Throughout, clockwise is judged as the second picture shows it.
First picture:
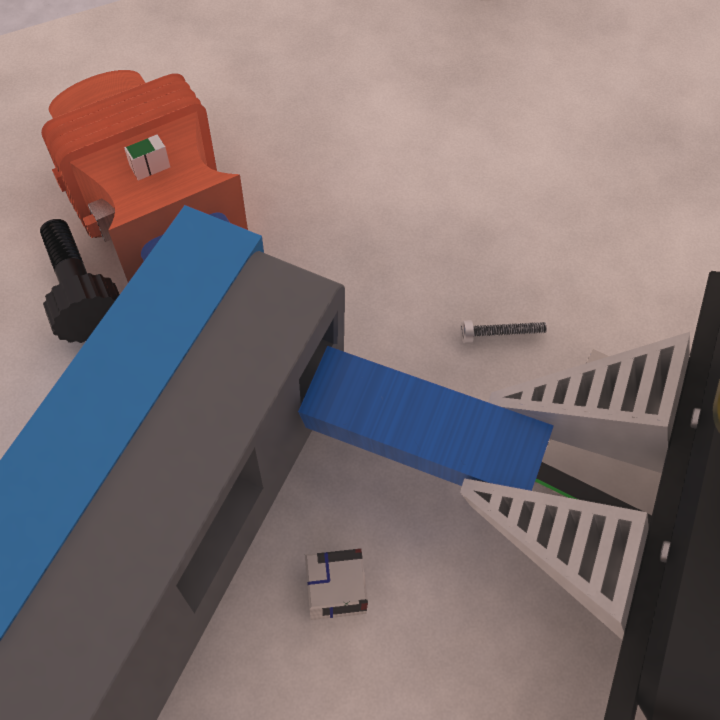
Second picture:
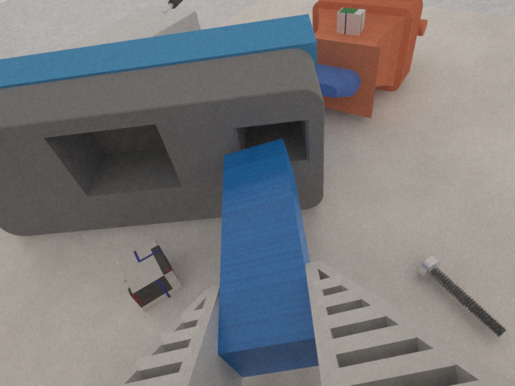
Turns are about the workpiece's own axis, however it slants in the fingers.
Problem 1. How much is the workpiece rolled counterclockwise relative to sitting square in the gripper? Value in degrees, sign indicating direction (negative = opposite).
0

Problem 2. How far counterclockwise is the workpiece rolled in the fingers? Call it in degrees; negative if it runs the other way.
0
